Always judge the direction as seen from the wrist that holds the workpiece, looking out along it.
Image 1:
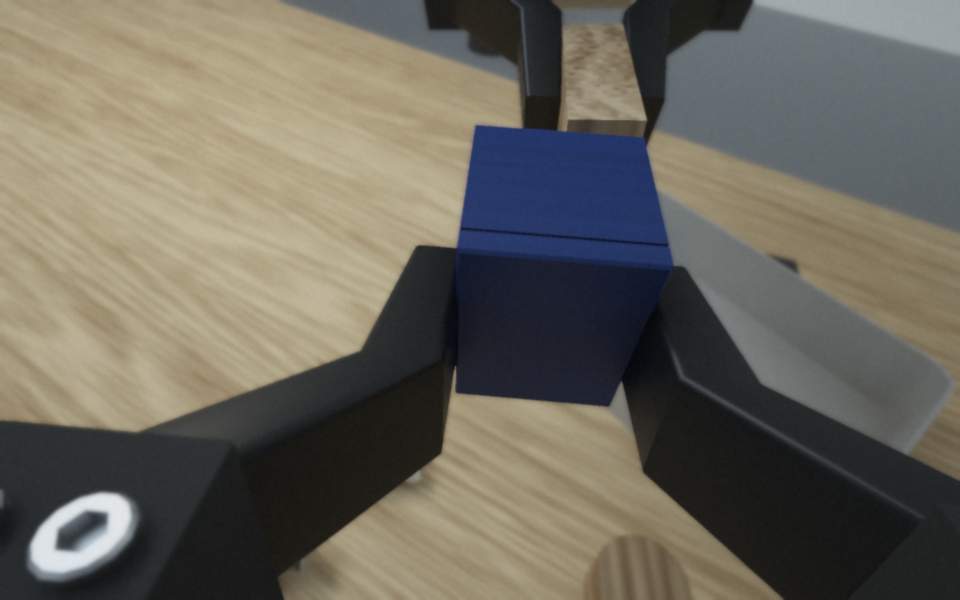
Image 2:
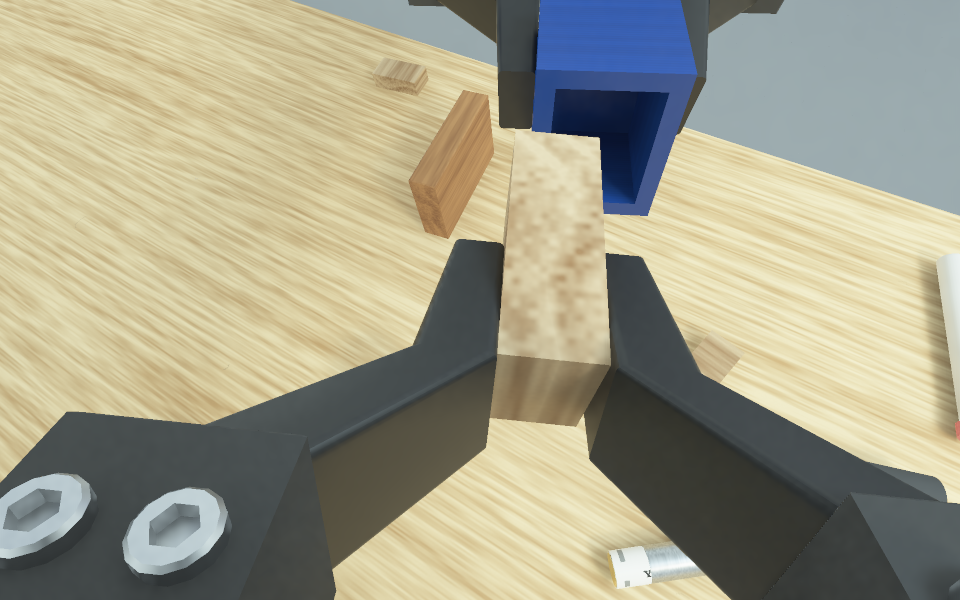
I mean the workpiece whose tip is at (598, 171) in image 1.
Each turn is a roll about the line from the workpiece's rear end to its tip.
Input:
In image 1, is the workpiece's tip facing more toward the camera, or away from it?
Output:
Toward

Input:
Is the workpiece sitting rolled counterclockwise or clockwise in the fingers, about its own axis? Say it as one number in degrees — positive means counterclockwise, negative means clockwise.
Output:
0
